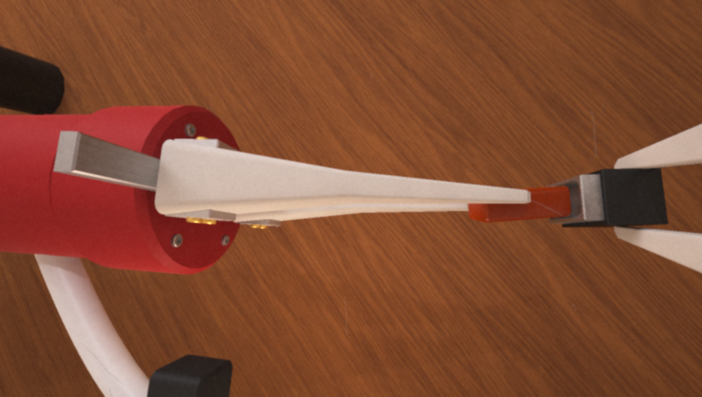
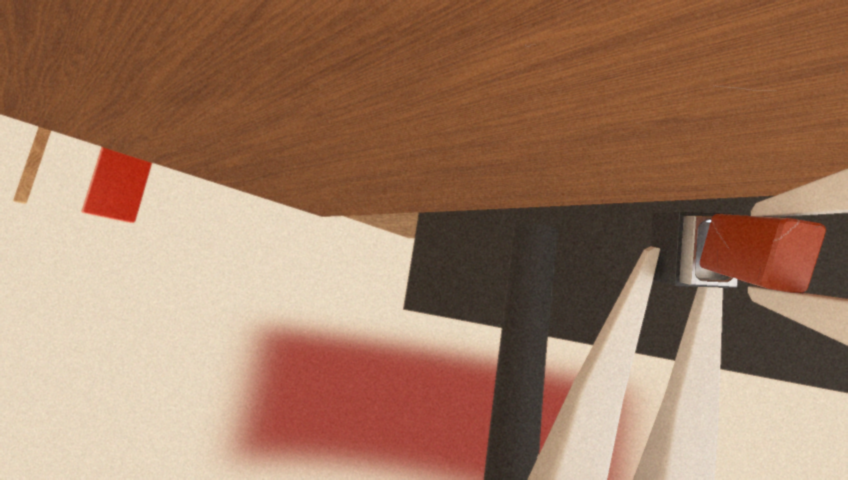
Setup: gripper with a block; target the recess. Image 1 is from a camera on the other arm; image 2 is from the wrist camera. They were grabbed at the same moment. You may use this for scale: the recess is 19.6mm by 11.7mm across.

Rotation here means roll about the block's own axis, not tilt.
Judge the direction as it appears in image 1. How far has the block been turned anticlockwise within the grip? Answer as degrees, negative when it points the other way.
-9
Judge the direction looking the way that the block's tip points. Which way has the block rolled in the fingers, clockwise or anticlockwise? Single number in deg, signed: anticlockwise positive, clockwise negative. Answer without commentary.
-9
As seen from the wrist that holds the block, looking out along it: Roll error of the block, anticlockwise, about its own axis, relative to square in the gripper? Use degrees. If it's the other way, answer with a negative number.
-9
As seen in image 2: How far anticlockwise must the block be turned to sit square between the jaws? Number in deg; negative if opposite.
9
